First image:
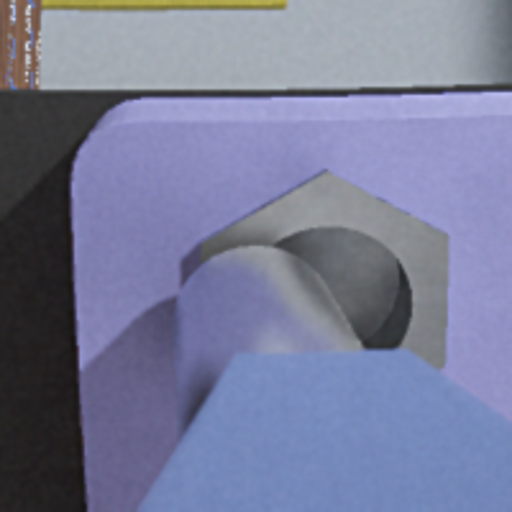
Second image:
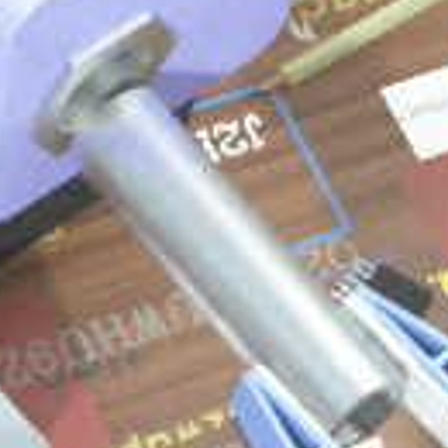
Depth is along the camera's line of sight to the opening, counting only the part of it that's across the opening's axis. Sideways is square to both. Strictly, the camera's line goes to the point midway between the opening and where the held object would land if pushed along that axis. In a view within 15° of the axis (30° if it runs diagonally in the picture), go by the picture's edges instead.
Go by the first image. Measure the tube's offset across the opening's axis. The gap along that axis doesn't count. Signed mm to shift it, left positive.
-12.4 mm

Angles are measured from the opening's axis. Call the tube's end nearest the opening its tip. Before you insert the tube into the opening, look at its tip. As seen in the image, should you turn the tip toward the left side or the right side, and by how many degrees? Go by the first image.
The right side, 4 degrees

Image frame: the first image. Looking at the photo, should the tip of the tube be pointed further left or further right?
It should be pointed further right.

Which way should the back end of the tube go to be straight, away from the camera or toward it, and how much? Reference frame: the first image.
Away from the camera, 3 degrees.
